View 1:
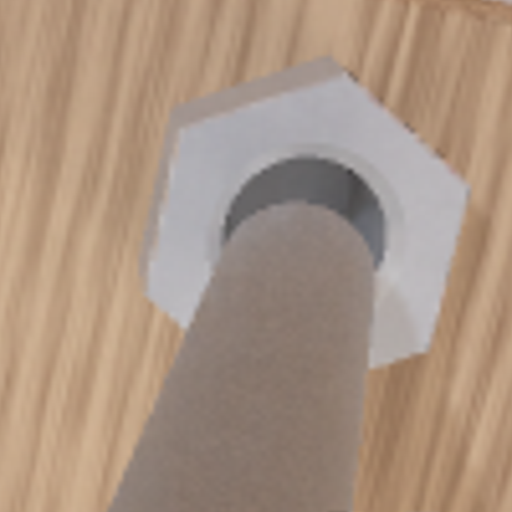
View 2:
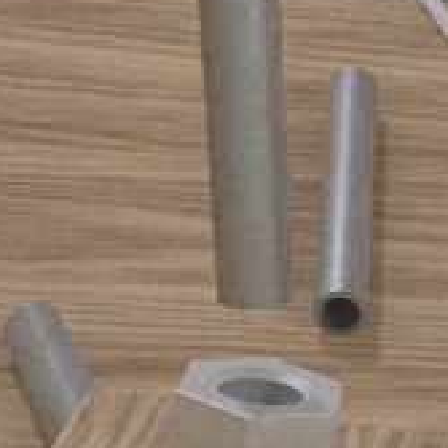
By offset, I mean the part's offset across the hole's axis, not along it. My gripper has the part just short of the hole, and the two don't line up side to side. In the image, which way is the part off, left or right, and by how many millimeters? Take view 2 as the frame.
Left, 2.7 mm

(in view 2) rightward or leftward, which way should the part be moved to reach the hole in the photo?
rightward

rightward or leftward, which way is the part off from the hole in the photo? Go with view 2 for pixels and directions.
leftward

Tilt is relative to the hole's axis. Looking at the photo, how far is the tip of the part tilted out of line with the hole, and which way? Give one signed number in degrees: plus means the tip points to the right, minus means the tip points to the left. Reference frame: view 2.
10°

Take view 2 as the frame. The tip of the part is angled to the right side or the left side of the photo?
It is angled to the right side.
